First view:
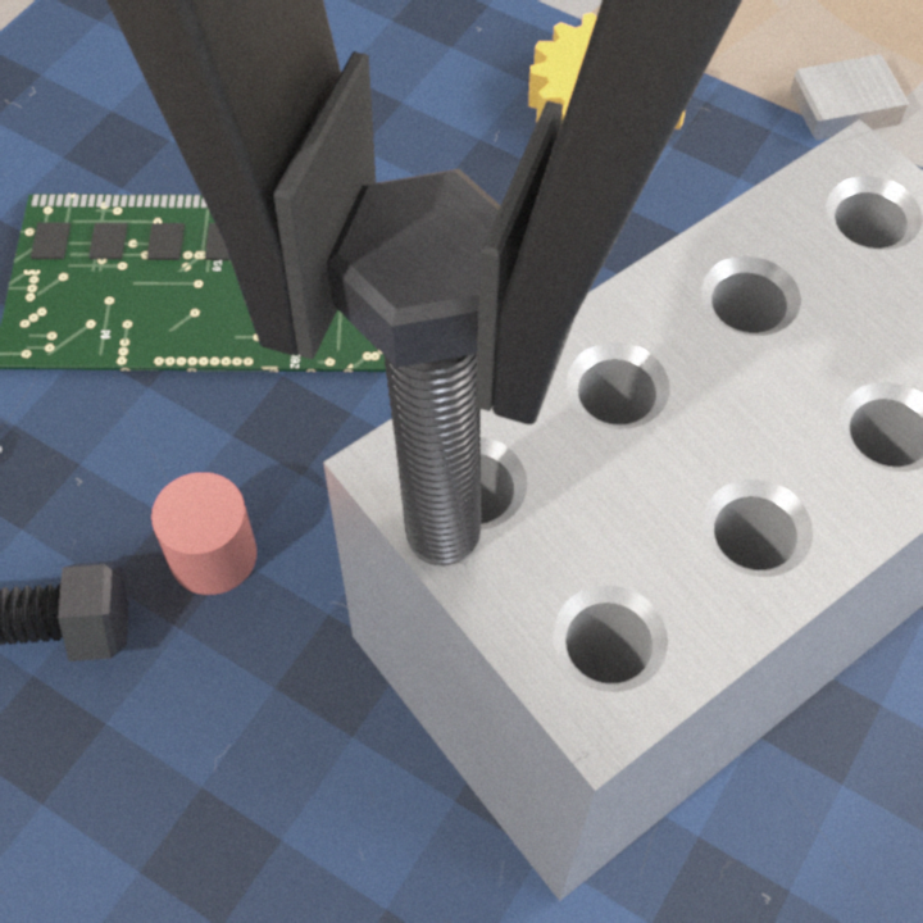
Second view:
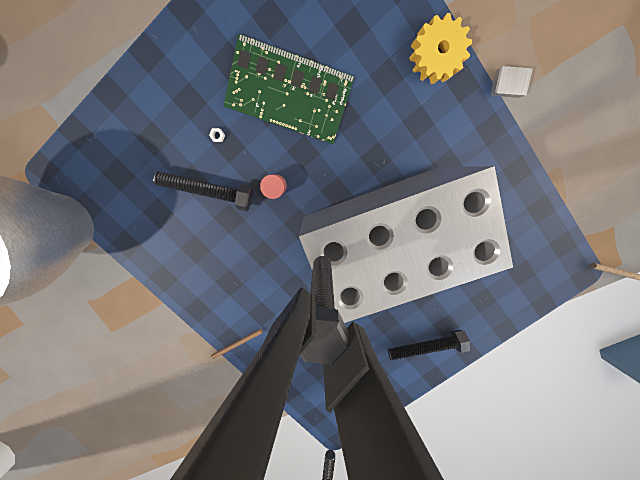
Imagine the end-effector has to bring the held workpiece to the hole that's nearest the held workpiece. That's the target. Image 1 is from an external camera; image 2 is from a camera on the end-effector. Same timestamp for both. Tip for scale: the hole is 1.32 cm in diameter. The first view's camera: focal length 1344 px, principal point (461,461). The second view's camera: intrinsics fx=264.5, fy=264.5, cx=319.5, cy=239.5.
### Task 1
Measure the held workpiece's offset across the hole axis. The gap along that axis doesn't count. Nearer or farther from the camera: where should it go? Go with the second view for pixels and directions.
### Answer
nearer
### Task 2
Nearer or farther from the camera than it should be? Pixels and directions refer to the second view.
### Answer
farther
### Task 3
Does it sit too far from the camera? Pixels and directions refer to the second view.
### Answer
Yes.
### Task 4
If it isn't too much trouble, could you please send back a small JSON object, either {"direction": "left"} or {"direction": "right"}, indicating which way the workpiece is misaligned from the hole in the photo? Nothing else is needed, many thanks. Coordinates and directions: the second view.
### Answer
{"direction": "left"}
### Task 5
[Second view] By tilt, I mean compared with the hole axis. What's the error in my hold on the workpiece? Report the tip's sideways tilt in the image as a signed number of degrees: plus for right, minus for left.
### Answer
2°
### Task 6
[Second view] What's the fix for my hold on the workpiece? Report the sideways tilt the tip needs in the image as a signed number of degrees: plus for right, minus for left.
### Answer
-2°
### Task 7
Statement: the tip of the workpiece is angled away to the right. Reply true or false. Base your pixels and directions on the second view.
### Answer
true
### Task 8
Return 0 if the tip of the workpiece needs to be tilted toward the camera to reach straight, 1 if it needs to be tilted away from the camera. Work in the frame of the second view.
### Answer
1
